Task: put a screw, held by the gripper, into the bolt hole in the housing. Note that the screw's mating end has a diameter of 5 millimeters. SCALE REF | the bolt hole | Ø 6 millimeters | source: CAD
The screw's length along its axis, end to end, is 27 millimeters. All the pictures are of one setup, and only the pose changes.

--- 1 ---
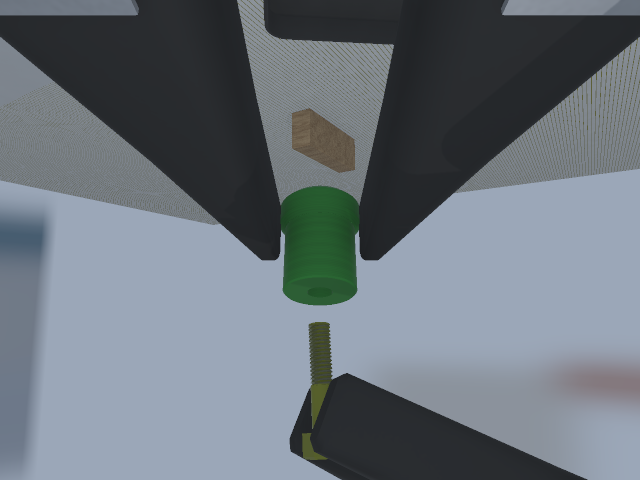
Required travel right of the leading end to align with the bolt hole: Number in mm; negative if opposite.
0.2
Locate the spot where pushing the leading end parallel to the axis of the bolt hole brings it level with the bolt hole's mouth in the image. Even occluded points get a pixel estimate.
(319, 292)

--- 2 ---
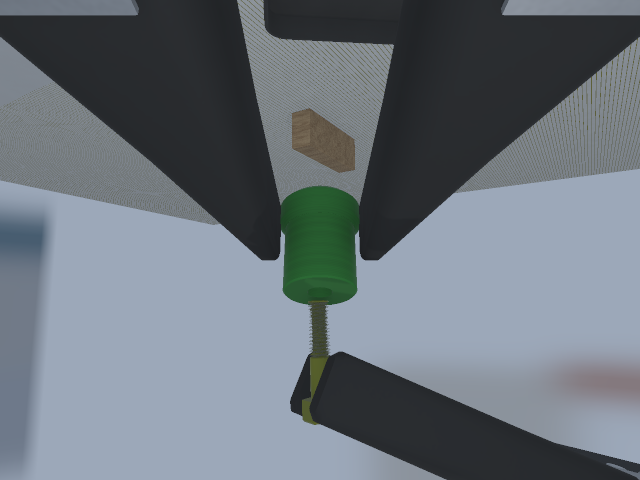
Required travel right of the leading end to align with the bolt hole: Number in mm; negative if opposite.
0.4
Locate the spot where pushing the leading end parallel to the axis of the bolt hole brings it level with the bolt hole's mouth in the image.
(318, 297)

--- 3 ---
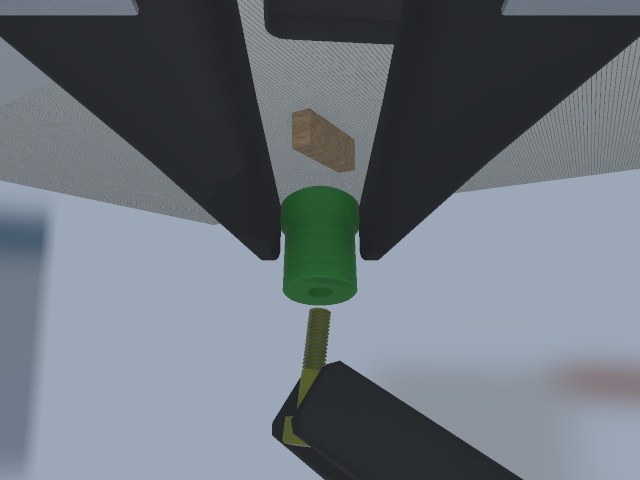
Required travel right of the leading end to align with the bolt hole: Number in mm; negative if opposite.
0.0
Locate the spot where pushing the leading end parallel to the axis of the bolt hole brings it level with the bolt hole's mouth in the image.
(320, 286)

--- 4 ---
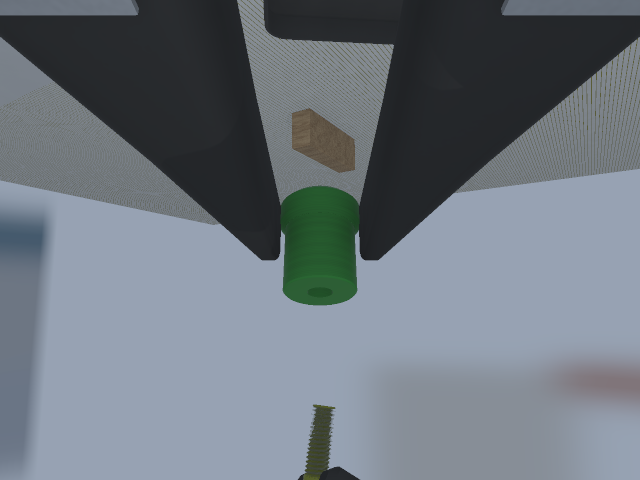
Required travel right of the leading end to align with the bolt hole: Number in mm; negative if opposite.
-0.9
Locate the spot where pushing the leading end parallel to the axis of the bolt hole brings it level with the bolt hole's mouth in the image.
(323, 294)

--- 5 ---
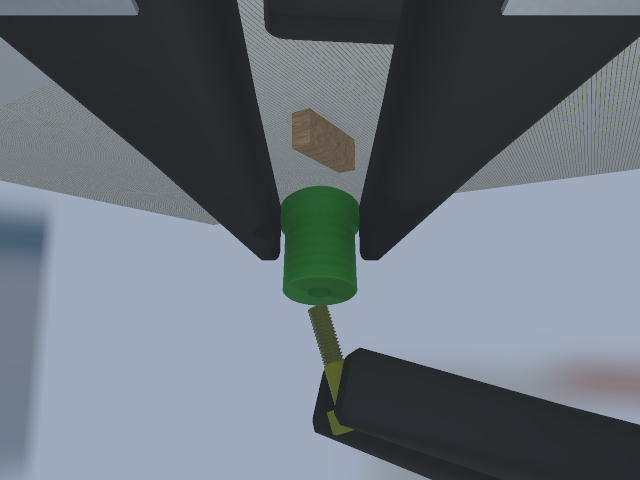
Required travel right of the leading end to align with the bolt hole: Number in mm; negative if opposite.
0.6
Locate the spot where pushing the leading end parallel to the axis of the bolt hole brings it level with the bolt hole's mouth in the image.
(317, 294)

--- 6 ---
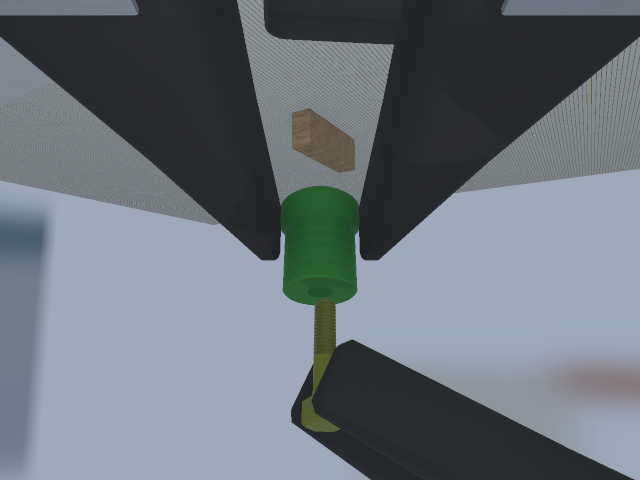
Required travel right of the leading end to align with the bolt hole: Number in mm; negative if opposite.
-1.2
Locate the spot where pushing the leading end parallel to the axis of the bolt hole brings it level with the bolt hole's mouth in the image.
(325, 293)
